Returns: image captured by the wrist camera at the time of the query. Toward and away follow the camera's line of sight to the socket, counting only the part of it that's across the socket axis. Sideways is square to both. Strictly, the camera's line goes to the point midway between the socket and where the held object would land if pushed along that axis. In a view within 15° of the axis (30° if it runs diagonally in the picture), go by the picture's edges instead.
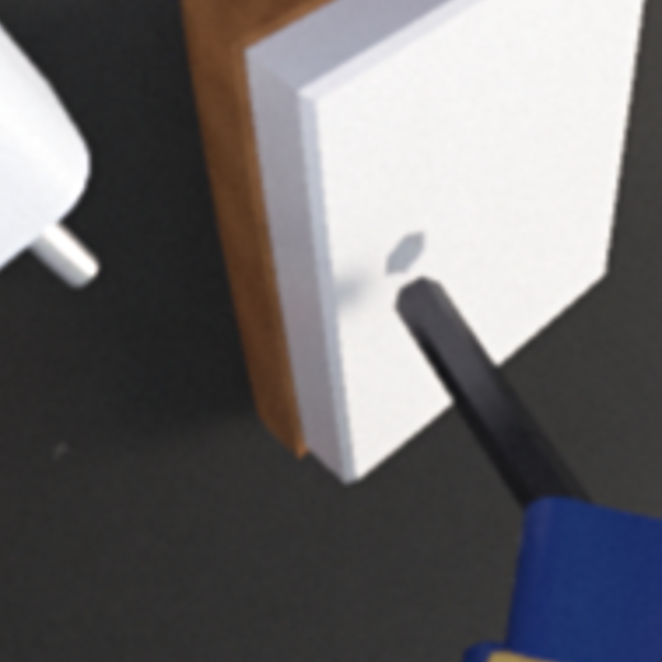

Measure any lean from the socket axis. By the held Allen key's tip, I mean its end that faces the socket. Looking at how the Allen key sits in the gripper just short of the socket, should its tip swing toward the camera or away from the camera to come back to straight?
Its tip should swing 13° toward the camera.
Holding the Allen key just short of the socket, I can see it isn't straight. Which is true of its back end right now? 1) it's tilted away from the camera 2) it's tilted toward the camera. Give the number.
2
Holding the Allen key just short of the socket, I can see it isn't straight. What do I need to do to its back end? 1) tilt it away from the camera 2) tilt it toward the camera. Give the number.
1
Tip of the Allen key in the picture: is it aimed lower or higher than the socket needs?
higher
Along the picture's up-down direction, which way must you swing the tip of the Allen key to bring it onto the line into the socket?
Downward
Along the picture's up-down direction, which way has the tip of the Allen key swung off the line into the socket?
Upward
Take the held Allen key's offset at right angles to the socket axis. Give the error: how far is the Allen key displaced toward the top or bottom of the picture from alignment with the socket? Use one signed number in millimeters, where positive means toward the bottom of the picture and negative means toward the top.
+3 mm
